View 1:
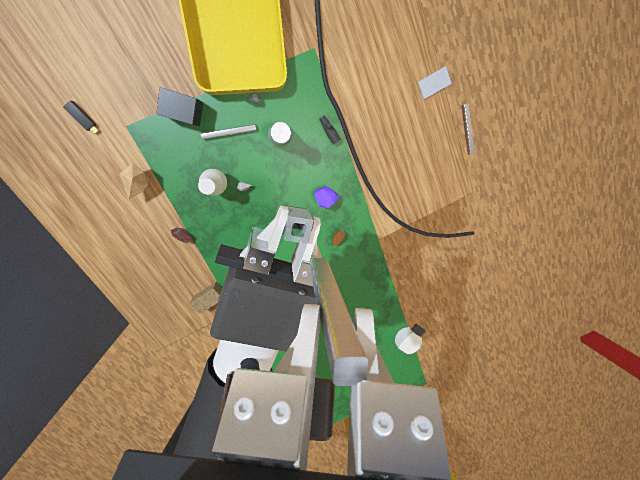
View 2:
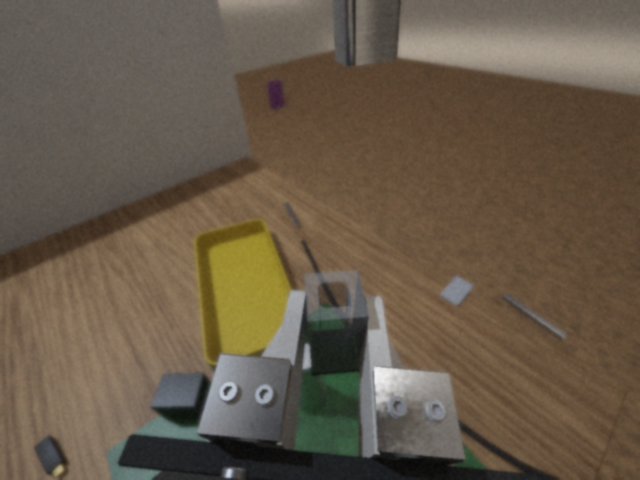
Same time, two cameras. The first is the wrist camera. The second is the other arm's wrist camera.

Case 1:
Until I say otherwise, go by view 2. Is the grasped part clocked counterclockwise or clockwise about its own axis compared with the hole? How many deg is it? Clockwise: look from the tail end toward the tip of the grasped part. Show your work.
Across its tip, its midline runs from (339, 62) to (389, 55)
Matched to the hole, that would run from (338, 61) to (391, 55)
So it's rolled about 8° counterclockwise
Final answer: 8° counterclockwise

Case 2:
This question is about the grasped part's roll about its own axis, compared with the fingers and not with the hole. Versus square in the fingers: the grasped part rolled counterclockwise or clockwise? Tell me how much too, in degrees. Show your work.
Across its tip, its midline runs from (339, 62) to (389, 55)
Square in the fingers, that would run from (339, 62) to (389, 55)
So it's rolled about 0°
Final answer: 0°

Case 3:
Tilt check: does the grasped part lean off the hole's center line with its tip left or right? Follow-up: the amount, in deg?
4° right

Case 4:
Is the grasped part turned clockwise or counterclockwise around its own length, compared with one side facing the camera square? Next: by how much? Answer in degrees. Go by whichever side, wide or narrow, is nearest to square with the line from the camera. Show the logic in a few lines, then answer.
Across its tip, its midline runs from (339, 62) to (389, 55)
Square to the camera, that would run from (338, 60) to (392, 56)
So it's rolled about 20° counterclockwise
Final answer: 20° counterclockwise

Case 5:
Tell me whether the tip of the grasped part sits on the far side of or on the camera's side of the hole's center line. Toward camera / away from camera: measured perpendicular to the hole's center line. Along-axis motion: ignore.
Far side

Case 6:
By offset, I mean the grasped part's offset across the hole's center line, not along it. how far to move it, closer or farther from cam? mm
closer, 0.7 mm
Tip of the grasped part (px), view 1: (318, 266)
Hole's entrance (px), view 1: (298, 230)
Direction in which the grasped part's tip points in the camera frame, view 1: [-0.11, -0.27, 0.96]
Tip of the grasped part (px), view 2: (365, 58)
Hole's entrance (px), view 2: (334, 293)
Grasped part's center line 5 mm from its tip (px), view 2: (365, 17)
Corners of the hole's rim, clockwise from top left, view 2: (318, 283), (347, 280), (352, 305), (320, 308)
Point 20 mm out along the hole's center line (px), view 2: (336, 243)
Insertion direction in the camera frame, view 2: [0.01, 0.73, 0.68]
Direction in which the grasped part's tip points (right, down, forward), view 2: [0.09, 0.75, 0.65]
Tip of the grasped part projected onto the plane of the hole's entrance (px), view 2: (346, 292)
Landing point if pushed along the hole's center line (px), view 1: (304, 231)
